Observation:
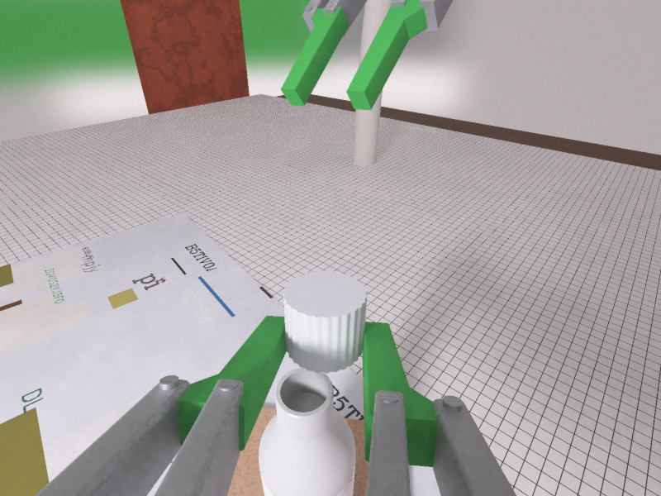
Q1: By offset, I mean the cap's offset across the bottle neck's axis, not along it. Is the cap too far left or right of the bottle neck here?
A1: right
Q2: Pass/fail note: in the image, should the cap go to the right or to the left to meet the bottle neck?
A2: To the left
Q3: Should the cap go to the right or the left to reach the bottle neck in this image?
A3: The left
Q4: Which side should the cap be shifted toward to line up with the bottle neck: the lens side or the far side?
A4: the lens side
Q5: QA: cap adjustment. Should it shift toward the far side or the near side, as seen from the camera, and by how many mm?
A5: Near side, 2 mm
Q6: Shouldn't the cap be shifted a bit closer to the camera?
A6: Yes
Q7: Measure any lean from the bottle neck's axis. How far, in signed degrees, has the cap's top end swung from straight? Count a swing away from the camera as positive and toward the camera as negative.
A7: +5°
